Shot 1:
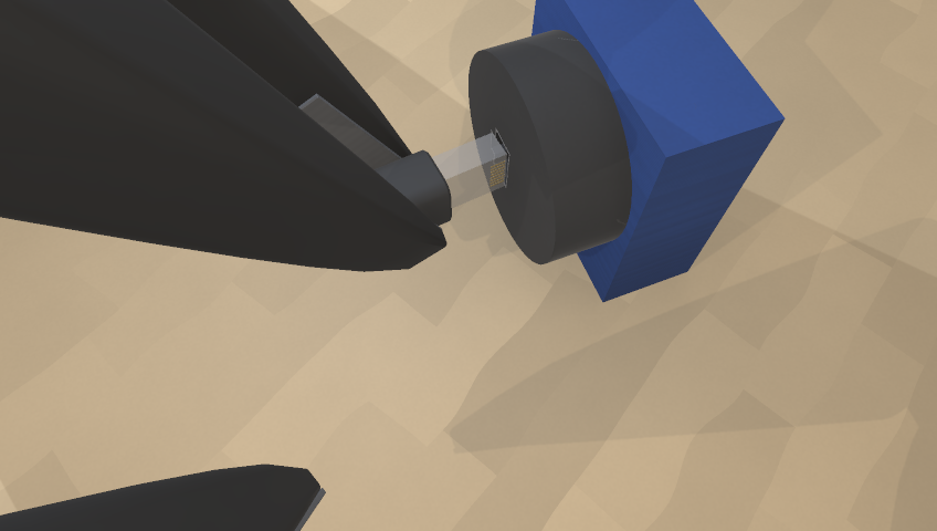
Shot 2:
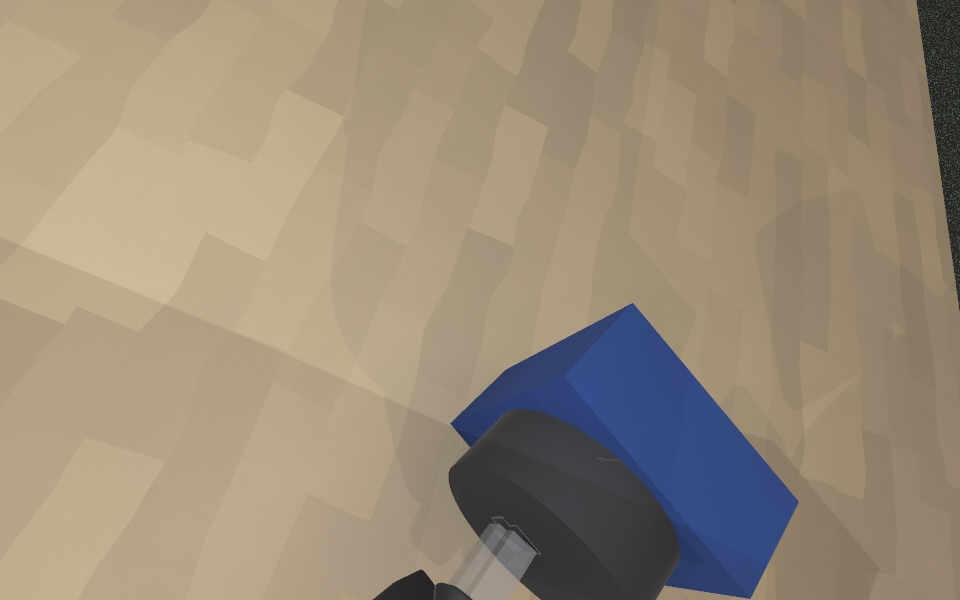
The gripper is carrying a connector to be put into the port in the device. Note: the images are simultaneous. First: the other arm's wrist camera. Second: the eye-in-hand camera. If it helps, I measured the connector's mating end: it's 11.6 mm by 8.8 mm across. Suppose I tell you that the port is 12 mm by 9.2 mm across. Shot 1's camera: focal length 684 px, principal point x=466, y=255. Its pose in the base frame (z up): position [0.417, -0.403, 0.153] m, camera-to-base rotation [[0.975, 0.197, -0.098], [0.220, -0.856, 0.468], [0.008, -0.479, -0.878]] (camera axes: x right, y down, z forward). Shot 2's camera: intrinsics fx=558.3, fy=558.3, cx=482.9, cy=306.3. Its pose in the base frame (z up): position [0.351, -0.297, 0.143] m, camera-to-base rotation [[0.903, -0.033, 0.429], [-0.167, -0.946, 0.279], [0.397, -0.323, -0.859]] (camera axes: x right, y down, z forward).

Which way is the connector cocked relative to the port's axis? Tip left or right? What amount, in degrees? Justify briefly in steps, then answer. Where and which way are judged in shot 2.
Tip at x=513, y=540
10 mm back along its center line: x=485, y=582
If it were straight, that would be at x=481, y=578
The difference has a component of 5.3 px right
At about 5.26 px/mm, that's 5.3 / 5.26 = 1.0 mm
Its rear end leans asin(1.0 / 10) = 6° that way, so its tip points left
Answer: 6° left
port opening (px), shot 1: x=501, y=158
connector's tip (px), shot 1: x=499, y=159
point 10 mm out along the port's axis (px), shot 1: x=459, y=172
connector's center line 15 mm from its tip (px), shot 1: x=438, y=185
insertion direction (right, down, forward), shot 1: [0.93, -0.31, 0.18]
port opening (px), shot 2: x=514, y=538
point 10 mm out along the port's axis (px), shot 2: x=483, y=577
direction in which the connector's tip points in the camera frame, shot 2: [0.58, -0.63, 0.51]
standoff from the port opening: 0.5 mm
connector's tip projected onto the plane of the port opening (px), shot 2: x=514, y=538
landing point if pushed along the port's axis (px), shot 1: x=501, y=158
